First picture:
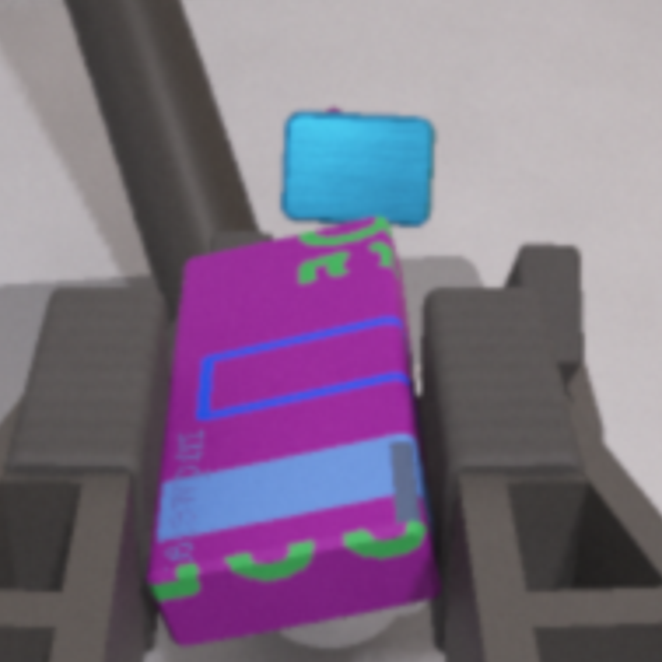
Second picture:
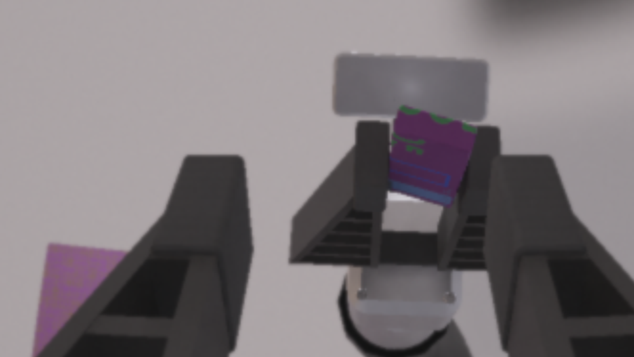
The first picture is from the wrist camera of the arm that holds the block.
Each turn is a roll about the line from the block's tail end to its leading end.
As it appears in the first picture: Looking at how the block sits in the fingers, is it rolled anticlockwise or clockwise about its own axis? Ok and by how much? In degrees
Anticlockwise, 15°
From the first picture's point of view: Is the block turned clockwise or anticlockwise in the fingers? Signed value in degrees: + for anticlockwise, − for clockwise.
15
